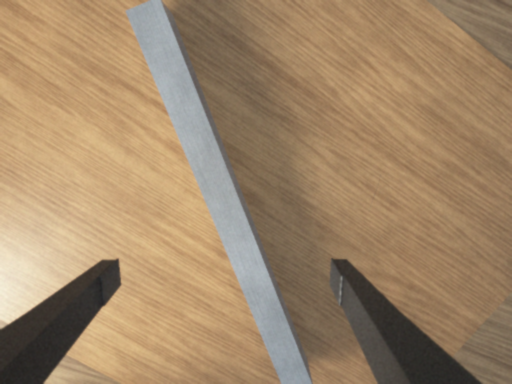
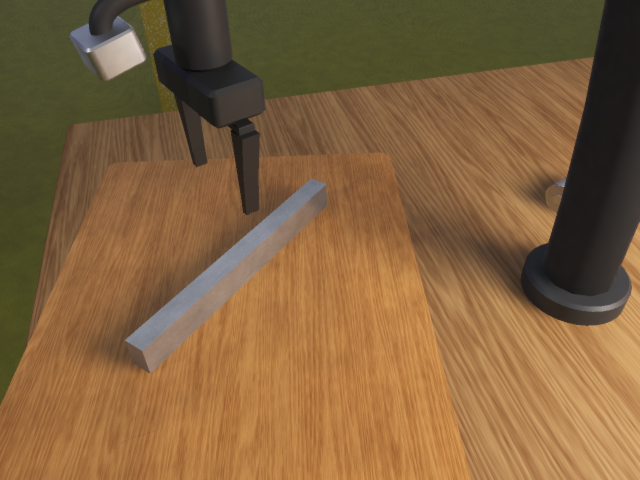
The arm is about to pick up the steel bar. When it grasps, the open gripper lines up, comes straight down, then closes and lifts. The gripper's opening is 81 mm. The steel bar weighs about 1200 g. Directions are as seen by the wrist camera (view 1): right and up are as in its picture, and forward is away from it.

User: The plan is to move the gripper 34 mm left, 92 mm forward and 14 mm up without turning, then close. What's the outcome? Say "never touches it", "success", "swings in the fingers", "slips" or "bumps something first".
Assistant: bumps something first

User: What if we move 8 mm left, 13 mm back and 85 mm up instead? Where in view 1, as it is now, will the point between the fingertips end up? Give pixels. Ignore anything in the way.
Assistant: (199, 36)

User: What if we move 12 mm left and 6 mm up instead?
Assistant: (193, 256)

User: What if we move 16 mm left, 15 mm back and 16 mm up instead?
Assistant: (174, 236)

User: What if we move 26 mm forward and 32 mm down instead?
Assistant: (230, 327)

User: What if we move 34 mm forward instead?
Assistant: (232, 254)

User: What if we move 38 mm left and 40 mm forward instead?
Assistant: (159, 252)

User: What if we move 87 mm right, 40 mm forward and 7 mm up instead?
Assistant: (404, 238)
